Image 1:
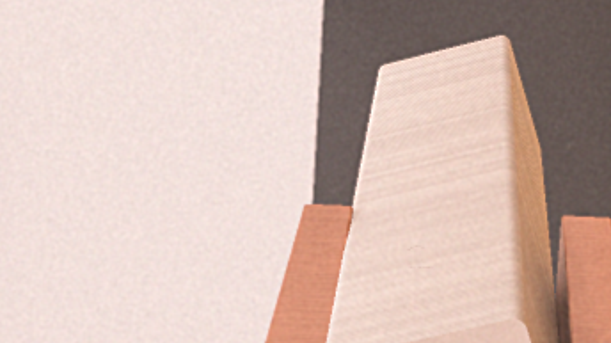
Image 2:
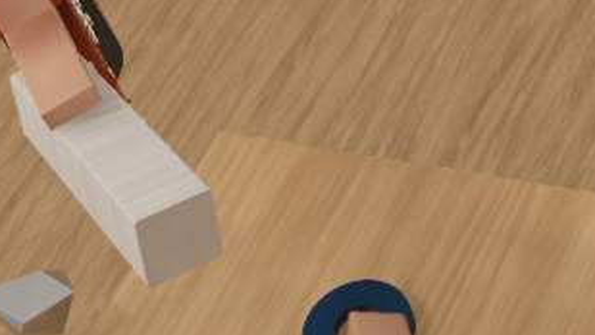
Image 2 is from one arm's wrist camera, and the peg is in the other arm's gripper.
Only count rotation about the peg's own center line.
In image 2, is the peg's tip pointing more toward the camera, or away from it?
toward
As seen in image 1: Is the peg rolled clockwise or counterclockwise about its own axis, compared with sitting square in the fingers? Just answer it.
counterclockwise
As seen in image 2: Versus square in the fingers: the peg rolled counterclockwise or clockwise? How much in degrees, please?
17.4° clockwise
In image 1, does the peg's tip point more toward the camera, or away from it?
away
